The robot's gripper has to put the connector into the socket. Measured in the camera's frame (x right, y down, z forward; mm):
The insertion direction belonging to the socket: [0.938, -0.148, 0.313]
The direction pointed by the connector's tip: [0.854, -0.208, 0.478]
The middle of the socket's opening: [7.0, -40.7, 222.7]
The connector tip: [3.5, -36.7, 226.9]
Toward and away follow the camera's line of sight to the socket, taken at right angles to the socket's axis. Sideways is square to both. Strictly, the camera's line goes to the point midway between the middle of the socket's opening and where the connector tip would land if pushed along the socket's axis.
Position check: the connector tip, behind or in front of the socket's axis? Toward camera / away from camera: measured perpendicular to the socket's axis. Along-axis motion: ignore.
Behind
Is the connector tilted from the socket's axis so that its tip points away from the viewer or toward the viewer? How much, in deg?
Away, 11 deg
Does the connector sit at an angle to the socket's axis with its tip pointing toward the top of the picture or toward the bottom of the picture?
Up
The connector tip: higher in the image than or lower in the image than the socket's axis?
Lower
